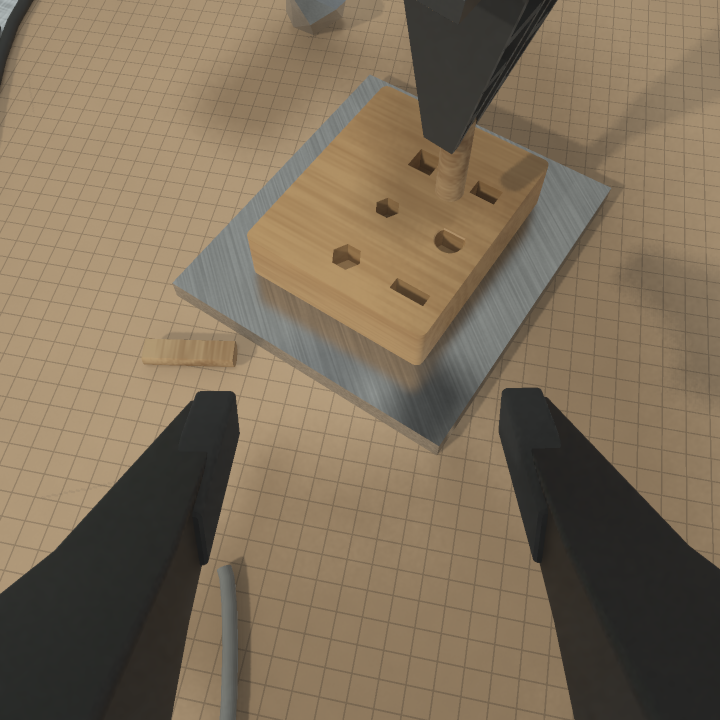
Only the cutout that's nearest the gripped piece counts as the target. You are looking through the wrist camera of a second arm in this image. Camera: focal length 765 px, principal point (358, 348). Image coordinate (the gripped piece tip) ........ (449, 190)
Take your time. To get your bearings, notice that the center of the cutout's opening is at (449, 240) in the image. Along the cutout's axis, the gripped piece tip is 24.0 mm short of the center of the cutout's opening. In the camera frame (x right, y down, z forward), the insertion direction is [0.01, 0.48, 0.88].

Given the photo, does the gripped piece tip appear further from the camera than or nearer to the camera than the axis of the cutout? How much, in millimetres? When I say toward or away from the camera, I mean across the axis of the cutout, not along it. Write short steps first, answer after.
Lower end at (449, 190), cutout at (449, 240)
Gap along the axis ≈ 24.0 mm
Pushed straight in, it lands at (442, 236)
Its miss has a component of 2.8 px further from the camera
Scale that way ≈ 2.33 px/mm
Offset = 2.8 / 2.33 = 1.2 mm
Answer: 1.2 mm further
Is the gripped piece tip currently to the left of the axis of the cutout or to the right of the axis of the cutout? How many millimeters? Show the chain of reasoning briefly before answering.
Lower end at (449, 190), cutout at (449, 240)
Gap along the axis ≈ 24.0 mm
Pushed straight in, it lands at (442, 236)
Its miss has a component of 7.3 px to the left
Scale that way ≈ 2.91 px/mm
Offset = 7.3 / 2.91 = 2.5 mm
Answer: 2.5 mm left
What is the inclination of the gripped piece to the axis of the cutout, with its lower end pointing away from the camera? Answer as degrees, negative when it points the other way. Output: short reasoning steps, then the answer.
Lower end at (449, 190)
10 mm back along its center line: (452, 168)
If it were straight, that would be at (452, 168)
The difference has a component of 0.0 px further from the camera
At about 2.48 px/mm, that's 0.0 / 2.48 = 0.0 mm
Its tail end leans asin(0.0 / 10) = 0° that way
Answer: 0
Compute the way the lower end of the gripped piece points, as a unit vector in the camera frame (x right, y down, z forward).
[0.01, 0.48, 0.88]
